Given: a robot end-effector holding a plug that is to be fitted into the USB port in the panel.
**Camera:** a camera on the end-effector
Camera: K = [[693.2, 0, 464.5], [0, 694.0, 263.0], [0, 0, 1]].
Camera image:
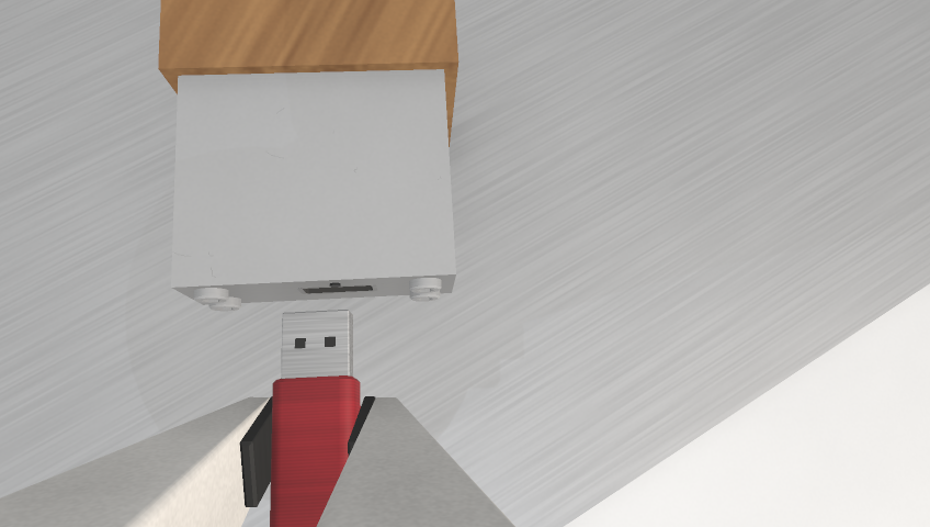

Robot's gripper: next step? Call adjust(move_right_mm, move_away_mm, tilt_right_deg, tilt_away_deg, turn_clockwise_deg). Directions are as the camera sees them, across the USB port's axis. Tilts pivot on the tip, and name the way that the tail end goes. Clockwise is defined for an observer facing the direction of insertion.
adjust(3.8, 2.4, 1, 2, 4)
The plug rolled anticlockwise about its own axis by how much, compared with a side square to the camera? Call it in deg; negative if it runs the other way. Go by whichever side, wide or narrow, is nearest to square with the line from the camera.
12
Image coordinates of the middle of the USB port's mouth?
[338, 289]
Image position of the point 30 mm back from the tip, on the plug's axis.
[317, 486]
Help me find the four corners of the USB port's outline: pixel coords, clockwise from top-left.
[301, 288], [371, 285], [373, 290], [306, 293]
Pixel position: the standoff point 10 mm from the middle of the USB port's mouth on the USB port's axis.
[339, 342]
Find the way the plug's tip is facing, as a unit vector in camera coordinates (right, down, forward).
[-0.05, -0.96, 0.26]
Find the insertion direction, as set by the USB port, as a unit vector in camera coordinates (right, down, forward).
[-0.06, -0.97, 0.22]
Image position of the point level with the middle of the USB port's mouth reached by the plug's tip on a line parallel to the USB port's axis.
[317, 287]
